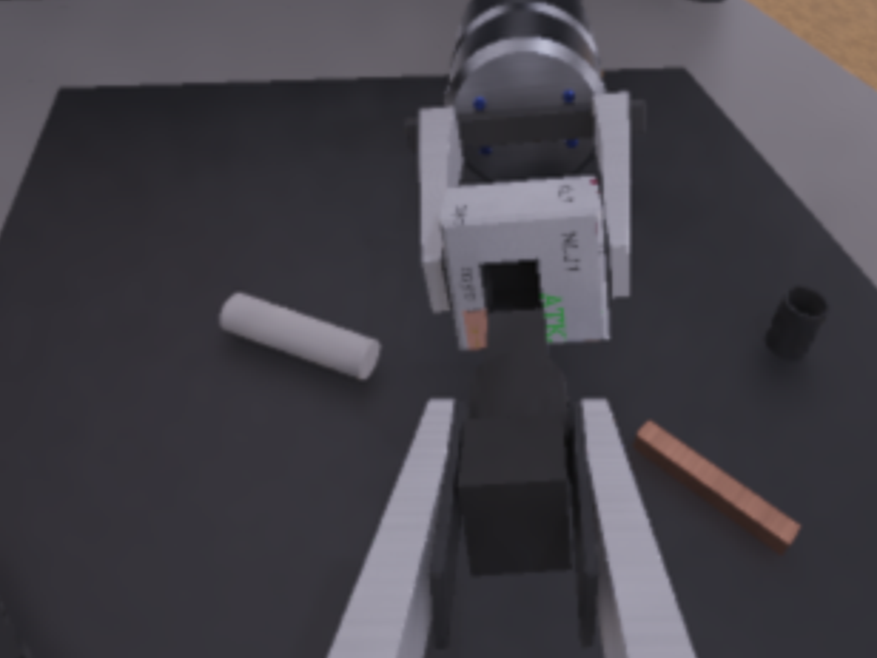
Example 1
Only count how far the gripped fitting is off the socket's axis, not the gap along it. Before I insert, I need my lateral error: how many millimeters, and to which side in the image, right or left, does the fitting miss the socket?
2.0 mm, right
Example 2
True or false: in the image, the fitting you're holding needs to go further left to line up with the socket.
True
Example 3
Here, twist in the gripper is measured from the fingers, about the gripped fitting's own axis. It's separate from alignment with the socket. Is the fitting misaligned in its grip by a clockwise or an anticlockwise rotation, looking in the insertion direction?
Anticlockwise
